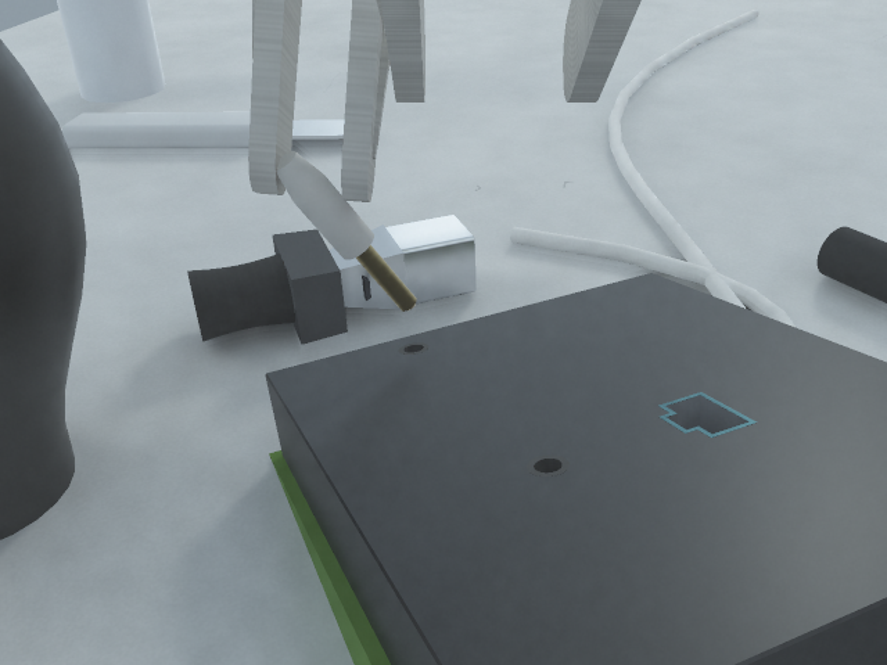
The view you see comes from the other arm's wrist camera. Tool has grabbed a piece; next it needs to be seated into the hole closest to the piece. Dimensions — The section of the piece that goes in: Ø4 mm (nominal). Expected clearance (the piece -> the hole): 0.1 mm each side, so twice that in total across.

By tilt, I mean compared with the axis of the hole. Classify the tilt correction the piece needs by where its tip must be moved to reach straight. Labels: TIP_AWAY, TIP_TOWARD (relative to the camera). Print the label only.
TIP_TOWARD

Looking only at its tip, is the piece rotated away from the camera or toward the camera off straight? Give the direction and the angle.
Away from the camera, 16.8°

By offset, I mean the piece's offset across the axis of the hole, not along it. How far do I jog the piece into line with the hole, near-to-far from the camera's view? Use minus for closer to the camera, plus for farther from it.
-1.5 mm

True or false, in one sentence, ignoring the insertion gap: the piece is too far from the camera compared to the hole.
True, it is too far from the camera.

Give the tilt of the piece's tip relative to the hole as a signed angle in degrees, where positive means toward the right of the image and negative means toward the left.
+27.4°

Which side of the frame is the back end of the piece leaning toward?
Left

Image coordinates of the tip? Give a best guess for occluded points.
(410, 305)

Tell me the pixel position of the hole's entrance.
(413, 348)

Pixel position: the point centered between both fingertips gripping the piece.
(312, 197)

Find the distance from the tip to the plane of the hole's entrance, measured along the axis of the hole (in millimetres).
8.9 mm

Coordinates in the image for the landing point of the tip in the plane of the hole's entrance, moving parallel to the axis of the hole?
(416, 345)

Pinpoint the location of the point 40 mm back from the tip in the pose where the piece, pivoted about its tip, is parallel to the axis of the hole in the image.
(380, 107)
